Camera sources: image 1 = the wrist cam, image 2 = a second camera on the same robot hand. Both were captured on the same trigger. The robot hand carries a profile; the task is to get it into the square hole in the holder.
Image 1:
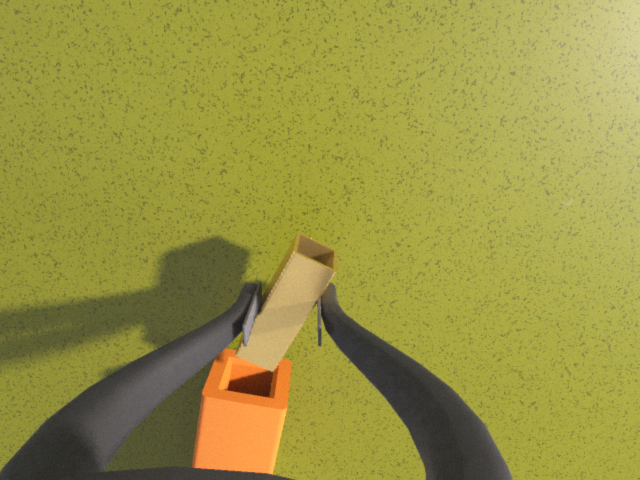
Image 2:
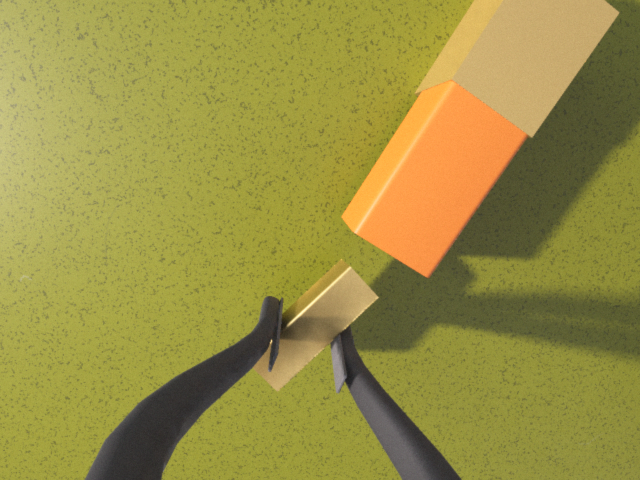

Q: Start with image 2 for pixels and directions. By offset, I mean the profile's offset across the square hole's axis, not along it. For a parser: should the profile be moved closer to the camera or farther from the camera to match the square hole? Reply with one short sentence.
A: It should be moved farther from the camera.

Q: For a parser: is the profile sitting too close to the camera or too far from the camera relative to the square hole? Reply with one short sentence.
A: It is too close to the camera.

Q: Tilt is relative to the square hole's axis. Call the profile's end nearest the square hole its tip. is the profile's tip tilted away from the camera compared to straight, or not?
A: yes

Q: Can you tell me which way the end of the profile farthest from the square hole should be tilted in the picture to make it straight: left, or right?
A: Right

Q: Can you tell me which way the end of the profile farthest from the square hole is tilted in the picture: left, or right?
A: Left
